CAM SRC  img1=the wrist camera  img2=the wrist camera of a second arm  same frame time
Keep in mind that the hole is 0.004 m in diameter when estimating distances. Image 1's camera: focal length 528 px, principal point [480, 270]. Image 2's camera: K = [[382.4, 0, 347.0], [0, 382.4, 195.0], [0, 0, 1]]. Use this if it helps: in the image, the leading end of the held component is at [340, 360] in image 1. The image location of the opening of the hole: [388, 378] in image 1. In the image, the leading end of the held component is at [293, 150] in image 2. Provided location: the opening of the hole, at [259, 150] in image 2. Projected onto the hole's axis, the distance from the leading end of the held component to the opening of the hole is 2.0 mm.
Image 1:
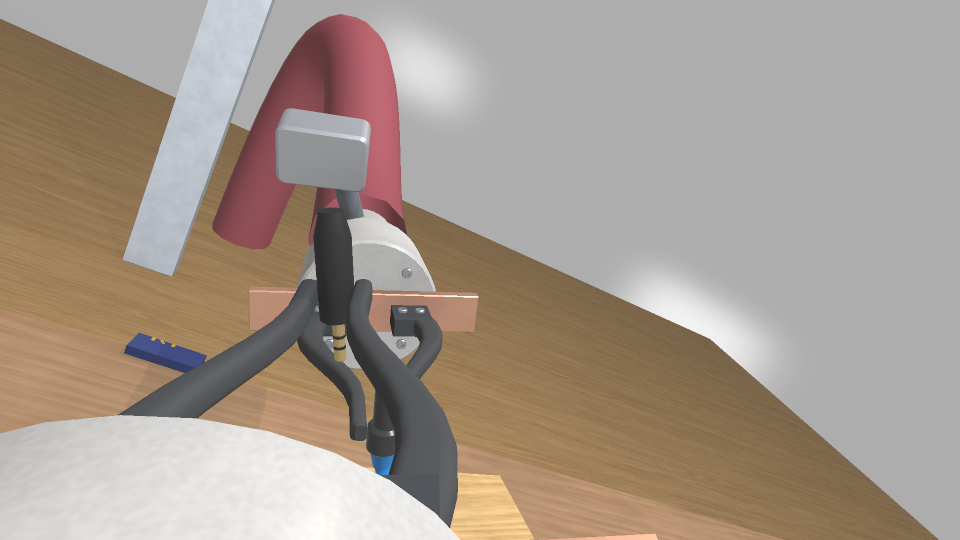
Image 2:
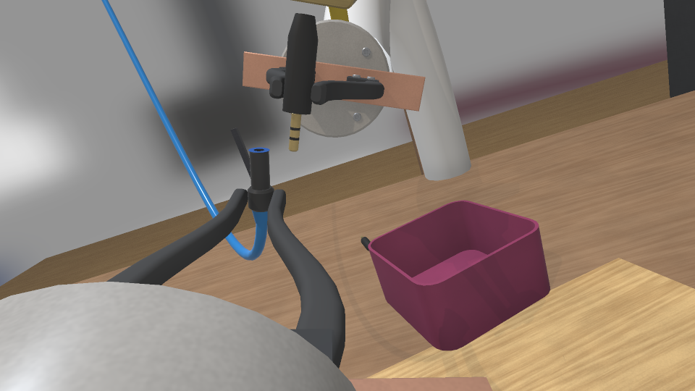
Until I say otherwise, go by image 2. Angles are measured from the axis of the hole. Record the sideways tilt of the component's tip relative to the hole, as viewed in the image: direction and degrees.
Left, 6°

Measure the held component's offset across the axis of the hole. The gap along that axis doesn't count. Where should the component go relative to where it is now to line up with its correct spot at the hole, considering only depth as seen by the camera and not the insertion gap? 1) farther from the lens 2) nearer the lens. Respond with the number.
1

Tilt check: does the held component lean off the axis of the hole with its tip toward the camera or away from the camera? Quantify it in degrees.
Toward, 1°
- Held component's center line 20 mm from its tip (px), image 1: [336, 297]
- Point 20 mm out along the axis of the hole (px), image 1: [393, 315]
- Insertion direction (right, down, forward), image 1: [-0.12, 0.94, 0.32]
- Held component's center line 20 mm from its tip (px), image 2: [298, 94]
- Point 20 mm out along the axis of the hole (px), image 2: [256, 96]
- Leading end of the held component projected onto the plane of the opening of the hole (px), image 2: [293, 156]
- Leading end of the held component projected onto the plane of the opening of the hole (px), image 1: [340, 365]
